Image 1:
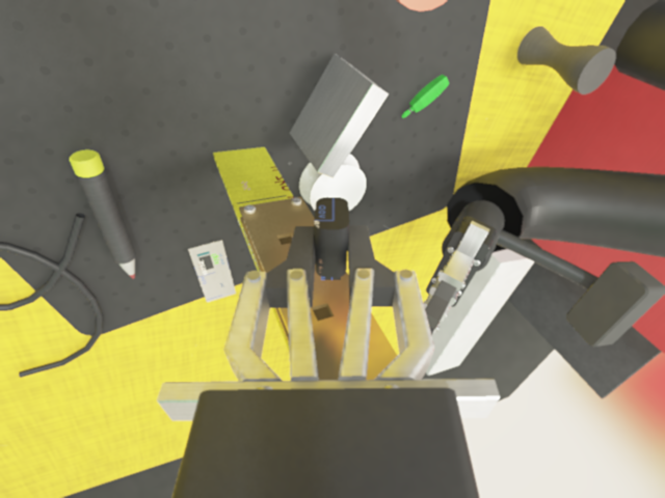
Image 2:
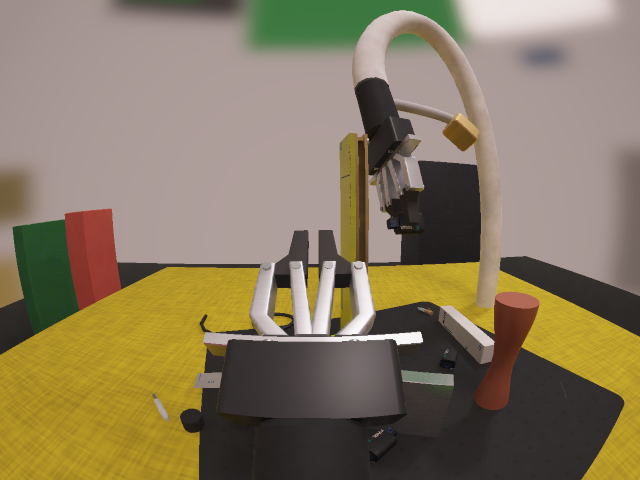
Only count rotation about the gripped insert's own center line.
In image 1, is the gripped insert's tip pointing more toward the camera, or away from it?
away
